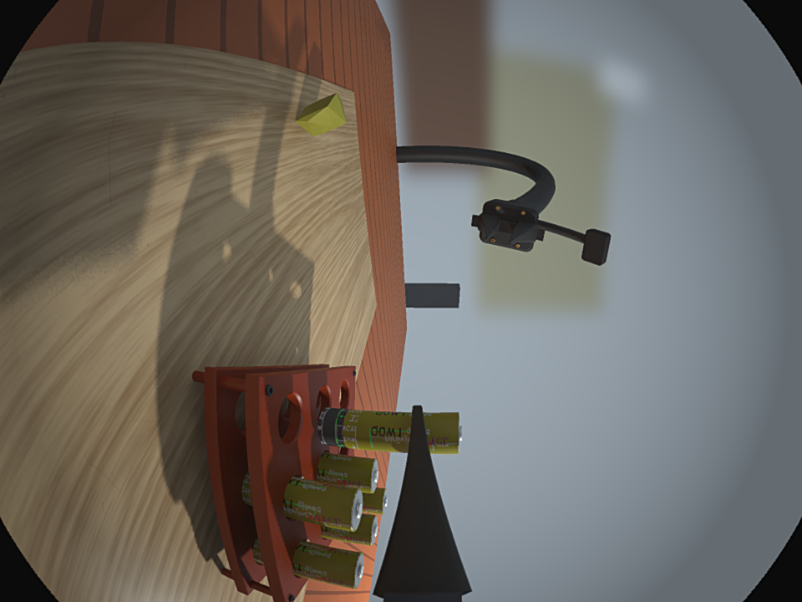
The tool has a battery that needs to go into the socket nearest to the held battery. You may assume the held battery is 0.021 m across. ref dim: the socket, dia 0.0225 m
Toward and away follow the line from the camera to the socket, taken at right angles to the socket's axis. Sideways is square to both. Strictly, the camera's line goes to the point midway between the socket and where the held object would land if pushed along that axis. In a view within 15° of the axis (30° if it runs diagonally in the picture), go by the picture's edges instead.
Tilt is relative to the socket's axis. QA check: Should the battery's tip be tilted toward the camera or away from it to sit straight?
The tip should be tilted 7° toward the camera.
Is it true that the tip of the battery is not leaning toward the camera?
Yes
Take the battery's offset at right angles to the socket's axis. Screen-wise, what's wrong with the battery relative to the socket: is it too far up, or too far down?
It's too far down on the screen.
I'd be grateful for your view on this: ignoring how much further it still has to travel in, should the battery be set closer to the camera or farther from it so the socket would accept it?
farther
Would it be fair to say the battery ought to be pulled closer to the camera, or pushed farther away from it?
pushed
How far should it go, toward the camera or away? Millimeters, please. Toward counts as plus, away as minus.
-4.5 mm
